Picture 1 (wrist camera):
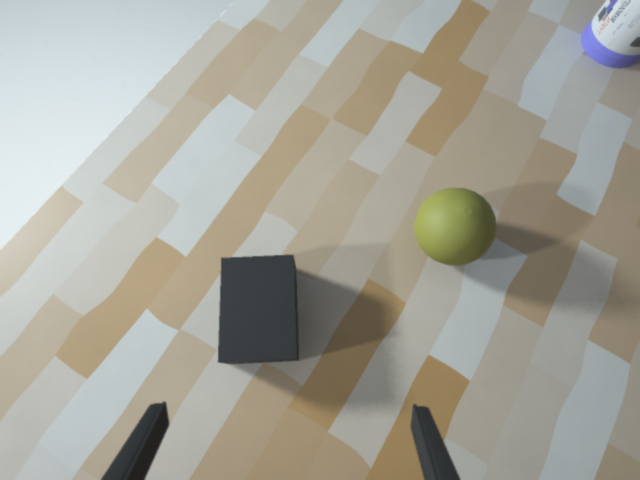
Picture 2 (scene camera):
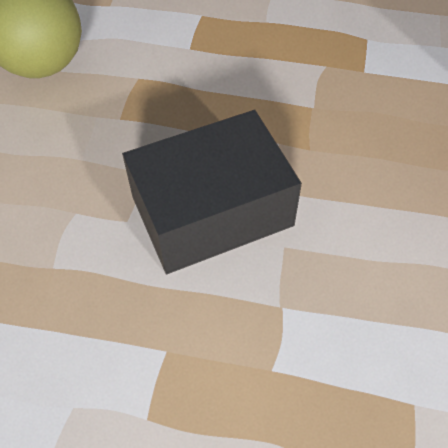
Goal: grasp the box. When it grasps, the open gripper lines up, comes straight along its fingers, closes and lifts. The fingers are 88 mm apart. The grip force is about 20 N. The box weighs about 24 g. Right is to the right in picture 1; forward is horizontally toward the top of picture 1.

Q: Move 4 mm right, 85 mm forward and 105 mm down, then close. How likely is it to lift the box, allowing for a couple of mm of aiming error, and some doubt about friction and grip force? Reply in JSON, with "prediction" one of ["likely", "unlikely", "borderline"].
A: {"prediction": "unlikely"}

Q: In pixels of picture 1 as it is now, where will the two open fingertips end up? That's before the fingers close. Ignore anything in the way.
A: (244, 265) and (373, 266)

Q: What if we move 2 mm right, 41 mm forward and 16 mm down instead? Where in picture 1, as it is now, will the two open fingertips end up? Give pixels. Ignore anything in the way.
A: (198, 307) and (401, 309)

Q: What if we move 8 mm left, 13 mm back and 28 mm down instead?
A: (168, 440) and (379, 442)

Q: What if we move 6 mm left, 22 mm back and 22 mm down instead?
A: (166, 467) and (387, 470)

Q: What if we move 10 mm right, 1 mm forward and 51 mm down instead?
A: (226, 401) and (407, 403)

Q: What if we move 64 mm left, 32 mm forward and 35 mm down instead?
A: (67, 332) and (253, 334)

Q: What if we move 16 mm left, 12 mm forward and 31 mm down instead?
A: (159, 377) and (357, 379)
